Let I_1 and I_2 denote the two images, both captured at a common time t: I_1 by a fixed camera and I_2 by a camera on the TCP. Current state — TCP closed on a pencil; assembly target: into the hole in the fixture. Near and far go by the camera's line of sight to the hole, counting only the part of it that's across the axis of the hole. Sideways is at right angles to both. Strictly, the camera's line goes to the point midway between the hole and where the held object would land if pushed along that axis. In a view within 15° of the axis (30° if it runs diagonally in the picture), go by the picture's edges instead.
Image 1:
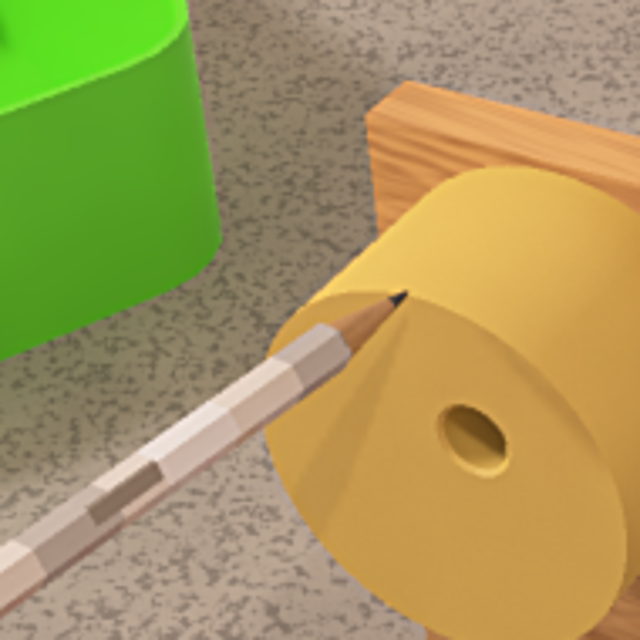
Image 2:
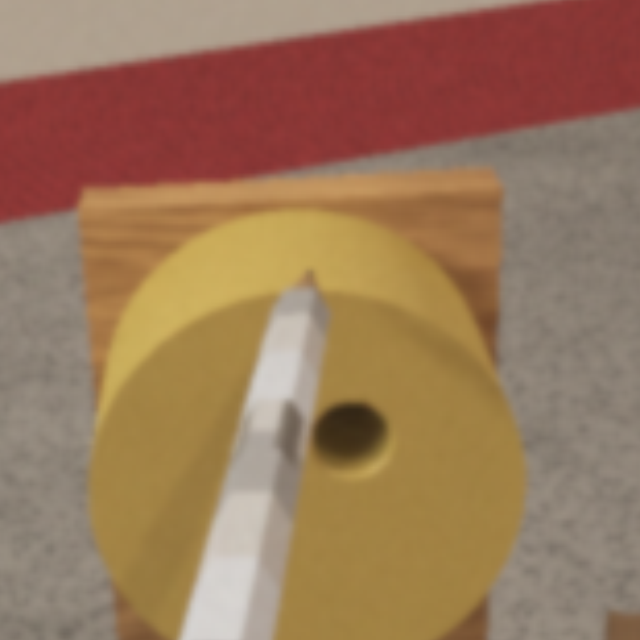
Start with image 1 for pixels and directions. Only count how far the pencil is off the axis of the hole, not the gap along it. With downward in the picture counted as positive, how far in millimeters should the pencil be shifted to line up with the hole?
+23.2 mm

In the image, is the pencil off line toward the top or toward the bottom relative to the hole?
Toward the top

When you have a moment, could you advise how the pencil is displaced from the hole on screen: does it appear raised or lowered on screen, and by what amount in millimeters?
Raised, 23.2 mm

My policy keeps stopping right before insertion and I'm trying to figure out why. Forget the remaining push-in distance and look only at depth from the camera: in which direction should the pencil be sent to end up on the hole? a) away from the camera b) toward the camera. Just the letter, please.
a

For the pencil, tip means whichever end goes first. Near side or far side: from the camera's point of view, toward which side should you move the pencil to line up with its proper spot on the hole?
Far side

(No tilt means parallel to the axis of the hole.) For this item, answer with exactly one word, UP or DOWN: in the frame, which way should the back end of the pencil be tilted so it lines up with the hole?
DOWN

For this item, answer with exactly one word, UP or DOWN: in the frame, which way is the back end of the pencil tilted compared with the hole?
UP

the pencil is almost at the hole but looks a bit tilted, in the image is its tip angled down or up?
its tip is angled down.

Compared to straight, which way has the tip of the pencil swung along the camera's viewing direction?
Toward the camera
